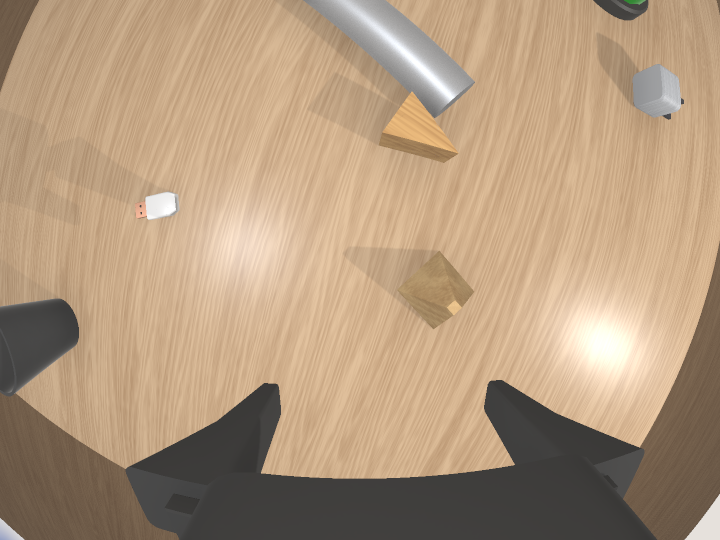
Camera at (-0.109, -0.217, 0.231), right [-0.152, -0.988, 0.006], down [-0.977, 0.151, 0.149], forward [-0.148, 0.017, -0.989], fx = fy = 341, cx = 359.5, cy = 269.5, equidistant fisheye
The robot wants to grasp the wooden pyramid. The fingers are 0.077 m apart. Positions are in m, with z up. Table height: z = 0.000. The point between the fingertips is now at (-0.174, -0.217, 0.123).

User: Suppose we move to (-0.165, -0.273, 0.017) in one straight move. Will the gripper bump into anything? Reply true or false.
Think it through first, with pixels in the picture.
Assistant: Path of the gripper's tip: (385, 401) to (455, 291)
Height above the table: 0.123 m to 0.017 m
Nothing is in the way.
Answer: false
